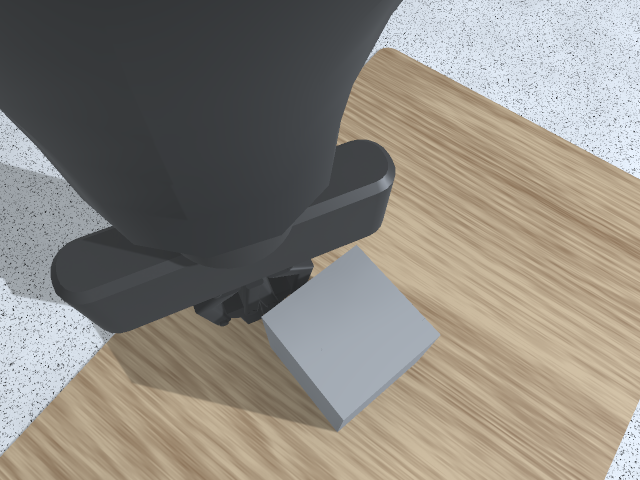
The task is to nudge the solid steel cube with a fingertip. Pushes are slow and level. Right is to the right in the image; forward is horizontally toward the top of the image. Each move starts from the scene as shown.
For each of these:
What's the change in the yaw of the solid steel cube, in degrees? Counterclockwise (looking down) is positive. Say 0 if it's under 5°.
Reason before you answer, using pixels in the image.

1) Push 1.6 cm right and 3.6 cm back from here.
Center of mass: [346, 341]
Path: [258, 303] to [284, 368]
Looking along the push, its line passes 3.3 cm right of the center of mass.
Pushing on the right turns it counterclockwise.
Answer: 18

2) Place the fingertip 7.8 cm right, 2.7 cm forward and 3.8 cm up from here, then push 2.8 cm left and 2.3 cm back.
Center of mass: [346, 341]
Path: [405, 231] to [351, 273]
Looking along the push, its line passes 2.1 cm right of the center of mass.
Pushing on the right turns it counterclockwise.
Answer: 18
